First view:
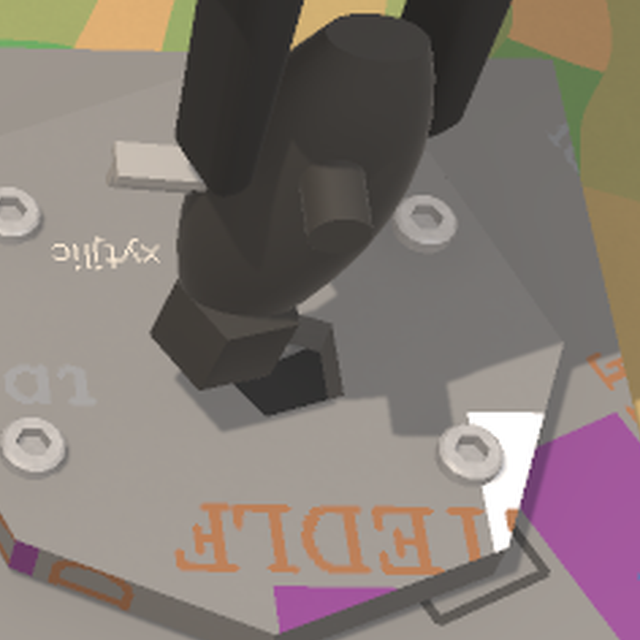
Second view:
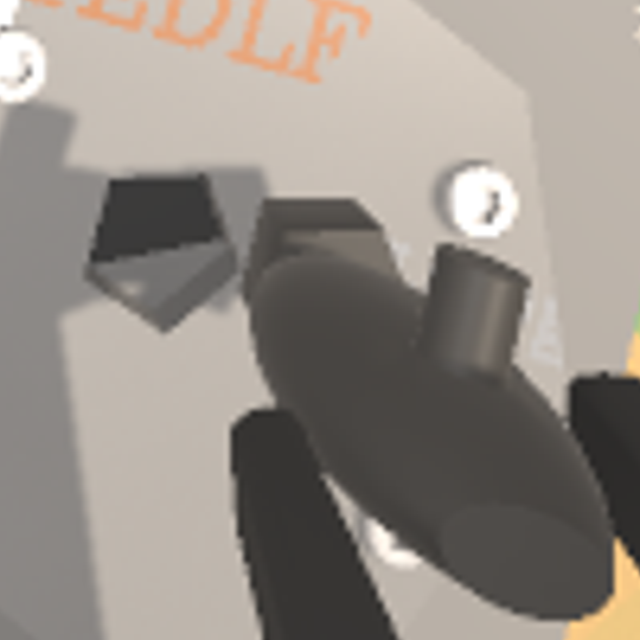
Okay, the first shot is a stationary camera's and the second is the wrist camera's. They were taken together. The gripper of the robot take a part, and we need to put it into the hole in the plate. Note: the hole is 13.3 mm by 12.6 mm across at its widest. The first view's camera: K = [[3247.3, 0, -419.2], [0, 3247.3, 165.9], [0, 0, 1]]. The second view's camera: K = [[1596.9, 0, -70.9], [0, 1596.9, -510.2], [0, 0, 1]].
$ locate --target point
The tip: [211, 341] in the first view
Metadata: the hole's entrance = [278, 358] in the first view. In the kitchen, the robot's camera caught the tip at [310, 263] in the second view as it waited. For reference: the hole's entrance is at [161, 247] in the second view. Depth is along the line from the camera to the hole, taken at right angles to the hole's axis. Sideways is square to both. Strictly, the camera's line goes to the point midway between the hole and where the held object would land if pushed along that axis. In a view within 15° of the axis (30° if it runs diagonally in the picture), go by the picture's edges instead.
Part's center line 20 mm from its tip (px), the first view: [276, 222]
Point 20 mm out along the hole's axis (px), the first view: [325, 236]
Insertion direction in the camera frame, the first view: [-0.04, 0.60, 0.80]
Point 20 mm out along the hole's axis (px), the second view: [219, 350]
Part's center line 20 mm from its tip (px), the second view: [378, 357]
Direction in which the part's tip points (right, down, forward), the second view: [0.01, 0.17, 0.99]
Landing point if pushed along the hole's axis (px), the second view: [276, 221]
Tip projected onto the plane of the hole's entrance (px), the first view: [192, 396]

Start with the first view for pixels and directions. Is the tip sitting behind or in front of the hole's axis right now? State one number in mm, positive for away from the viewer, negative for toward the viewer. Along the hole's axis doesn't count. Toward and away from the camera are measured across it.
-7.6

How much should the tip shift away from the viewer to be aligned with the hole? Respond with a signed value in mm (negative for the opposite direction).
7.6

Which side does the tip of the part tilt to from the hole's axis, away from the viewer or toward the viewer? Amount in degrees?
0 degrees

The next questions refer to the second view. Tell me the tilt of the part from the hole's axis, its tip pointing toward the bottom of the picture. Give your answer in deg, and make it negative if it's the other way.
4

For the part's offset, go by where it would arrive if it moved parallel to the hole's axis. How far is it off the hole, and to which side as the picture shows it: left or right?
9.7 mm to the right

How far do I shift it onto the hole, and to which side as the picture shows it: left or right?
9.7 mm to the left
